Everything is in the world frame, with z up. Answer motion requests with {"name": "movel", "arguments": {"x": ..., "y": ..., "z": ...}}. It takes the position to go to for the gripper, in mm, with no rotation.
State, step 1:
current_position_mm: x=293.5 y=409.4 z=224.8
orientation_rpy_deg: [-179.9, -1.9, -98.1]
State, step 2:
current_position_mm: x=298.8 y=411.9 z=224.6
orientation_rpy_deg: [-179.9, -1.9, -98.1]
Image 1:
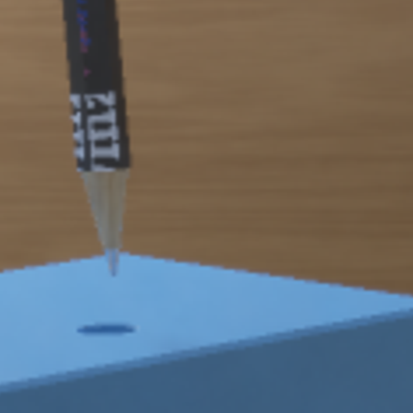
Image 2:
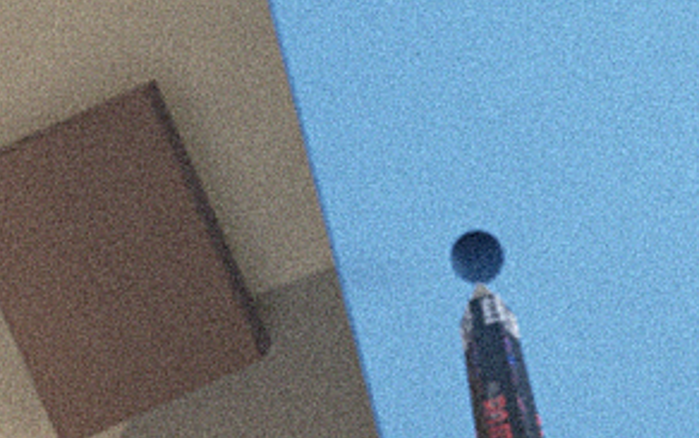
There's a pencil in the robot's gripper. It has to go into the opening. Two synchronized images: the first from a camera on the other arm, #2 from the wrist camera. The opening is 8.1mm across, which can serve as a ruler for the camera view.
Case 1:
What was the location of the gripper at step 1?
x=293.5 y=409.4 z=224.8
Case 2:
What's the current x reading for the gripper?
298.8
